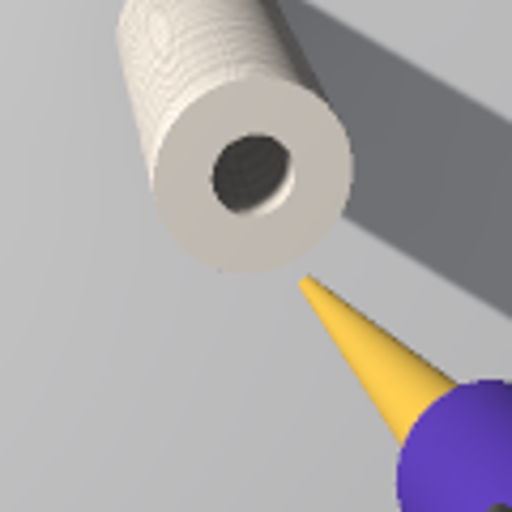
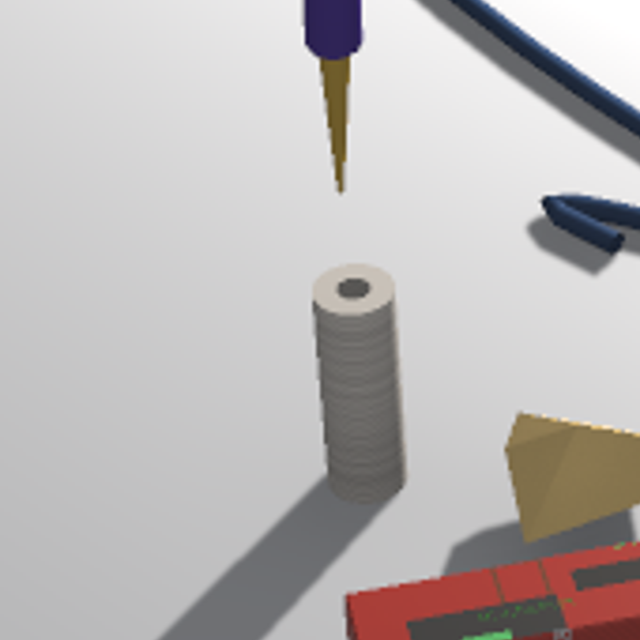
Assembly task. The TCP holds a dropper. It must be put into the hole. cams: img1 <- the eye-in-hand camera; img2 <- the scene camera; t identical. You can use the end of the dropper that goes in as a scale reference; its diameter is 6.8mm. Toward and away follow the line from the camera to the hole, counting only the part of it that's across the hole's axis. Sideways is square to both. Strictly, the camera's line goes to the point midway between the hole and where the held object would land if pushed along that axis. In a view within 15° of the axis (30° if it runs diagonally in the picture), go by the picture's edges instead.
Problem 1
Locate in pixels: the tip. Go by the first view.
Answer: (307,284)
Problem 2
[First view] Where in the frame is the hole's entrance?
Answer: (253,175)
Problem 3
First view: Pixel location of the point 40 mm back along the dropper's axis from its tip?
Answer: (470,458)
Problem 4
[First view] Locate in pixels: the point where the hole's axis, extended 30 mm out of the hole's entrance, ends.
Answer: (295,286)
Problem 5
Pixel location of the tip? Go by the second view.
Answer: (340,191)
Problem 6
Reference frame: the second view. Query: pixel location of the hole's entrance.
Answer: (353,288)
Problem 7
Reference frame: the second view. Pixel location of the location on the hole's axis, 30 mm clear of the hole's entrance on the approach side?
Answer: (344,175)
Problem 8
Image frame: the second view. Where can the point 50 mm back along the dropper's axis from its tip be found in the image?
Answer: (332,9)
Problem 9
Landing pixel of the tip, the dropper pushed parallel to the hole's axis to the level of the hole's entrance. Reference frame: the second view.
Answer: (348,292)
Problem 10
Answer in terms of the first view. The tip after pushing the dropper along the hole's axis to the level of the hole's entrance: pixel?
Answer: (268,185)
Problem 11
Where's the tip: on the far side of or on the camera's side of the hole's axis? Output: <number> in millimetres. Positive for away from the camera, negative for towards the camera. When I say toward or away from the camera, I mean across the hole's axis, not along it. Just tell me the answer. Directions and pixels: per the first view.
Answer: 1.4
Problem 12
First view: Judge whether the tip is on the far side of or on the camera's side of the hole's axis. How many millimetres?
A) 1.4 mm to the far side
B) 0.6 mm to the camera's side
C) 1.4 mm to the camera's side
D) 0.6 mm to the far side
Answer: A
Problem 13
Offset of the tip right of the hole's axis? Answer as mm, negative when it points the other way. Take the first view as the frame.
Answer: 0.9
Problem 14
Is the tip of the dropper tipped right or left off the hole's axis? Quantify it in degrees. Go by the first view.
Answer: left, 8°
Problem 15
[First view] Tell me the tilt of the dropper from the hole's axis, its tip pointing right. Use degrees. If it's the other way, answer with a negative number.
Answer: -8
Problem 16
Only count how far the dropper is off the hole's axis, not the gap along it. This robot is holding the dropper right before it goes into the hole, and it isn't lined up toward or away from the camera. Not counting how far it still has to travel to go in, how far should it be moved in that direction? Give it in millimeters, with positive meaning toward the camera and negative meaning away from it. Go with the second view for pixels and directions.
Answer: -1.3 mm
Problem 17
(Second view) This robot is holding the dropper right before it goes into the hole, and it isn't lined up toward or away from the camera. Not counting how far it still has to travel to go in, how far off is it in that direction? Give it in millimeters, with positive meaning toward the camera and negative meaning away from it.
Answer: +1.3 mm
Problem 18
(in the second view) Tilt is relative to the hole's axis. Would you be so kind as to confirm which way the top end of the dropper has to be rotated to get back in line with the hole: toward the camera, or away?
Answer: Away
